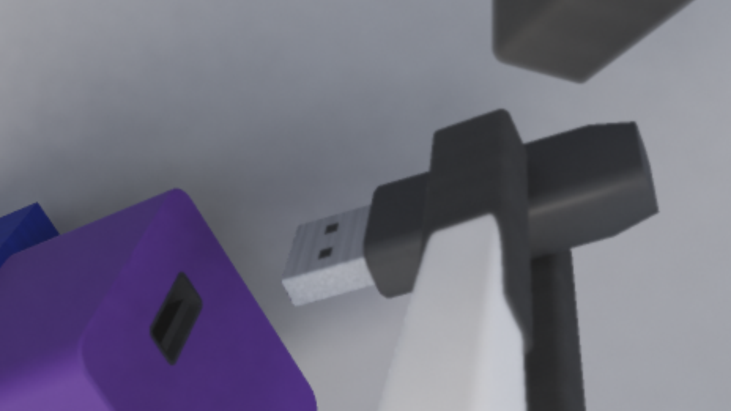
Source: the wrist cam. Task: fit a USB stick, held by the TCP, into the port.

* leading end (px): (295, 265)
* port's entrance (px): (177, 316)
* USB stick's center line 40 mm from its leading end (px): (584, 183)
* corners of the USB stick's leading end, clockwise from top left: (296, 224), (309, 250), (293, 308), (279, 281)
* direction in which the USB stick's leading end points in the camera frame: [-0.94, 0.30, 0.14]
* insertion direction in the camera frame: [-0.90, 0.39, 0.19]
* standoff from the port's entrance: 18 mm
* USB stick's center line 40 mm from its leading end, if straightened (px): (572, 157)
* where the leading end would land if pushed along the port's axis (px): (181, 309)
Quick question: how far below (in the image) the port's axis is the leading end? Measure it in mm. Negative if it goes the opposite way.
-1
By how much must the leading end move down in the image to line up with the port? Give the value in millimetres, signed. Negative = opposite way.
1
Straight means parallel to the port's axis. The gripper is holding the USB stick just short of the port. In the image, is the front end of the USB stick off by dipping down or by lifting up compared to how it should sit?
up
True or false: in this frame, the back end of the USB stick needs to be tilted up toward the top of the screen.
True
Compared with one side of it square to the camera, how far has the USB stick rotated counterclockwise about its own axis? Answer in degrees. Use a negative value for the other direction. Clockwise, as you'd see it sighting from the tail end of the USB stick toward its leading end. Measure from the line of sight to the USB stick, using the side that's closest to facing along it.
33
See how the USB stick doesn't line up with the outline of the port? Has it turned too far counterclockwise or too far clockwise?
counterclockwise
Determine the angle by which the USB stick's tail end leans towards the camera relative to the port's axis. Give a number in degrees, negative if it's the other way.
-4
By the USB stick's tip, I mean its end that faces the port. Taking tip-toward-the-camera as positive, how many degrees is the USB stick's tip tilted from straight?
4 degrees
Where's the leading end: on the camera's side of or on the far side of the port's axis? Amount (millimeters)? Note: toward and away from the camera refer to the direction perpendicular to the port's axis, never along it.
far side, 2 mm
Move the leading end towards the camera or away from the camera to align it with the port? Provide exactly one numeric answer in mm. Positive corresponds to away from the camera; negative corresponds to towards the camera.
-2
